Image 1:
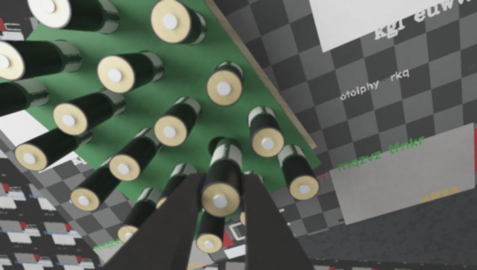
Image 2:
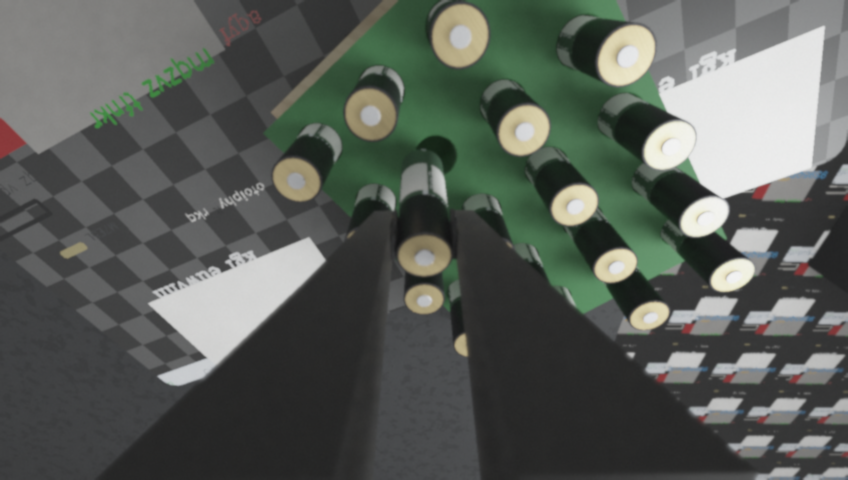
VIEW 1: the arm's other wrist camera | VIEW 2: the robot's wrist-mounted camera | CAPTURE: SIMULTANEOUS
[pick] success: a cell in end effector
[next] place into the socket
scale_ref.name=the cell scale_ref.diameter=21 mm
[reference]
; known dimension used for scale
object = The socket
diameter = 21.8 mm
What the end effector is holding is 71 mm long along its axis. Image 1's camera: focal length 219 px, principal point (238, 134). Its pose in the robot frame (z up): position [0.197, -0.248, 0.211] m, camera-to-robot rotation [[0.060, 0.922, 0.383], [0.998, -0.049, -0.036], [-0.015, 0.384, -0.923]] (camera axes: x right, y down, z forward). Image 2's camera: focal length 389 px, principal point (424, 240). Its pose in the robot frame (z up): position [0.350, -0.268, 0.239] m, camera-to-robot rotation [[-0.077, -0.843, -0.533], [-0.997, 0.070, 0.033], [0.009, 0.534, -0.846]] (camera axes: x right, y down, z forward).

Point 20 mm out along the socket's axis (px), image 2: (436, 171)
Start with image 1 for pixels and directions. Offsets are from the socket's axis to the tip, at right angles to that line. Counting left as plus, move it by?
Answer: 6.5 mm
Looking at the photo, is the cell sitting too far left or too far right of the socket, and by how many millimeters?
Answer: Too far right, 6.5 mm
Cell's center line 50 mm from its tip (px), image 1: (223, 180)
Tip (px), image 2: (421, 168)
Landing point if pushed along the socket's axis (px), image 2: (421, 162)
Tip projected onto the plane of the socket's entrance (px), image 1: (229, 145)
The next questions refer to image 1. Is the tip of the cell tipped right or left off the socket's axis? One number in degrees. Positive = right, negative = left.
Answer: 1
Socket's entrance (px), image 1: (221, 148)
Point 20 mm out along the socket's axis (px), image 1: (219, 160)
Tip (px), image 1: (229, 149)
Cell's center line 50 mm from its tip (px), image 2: (423, 224)
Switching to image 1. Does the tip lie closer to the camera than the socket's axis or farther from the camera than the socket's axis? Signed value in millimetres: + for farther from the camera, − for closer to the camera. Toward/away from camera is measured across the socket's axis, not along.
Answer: -4.2
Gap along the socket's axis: 8.2 mm
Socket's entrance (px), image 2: (435, 156)
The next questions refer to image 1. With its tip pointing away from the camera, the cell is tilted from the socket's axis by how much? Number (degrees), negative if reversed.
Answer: 5
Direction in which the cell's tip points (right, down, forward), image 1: [0.02, -0.30, 0.95]
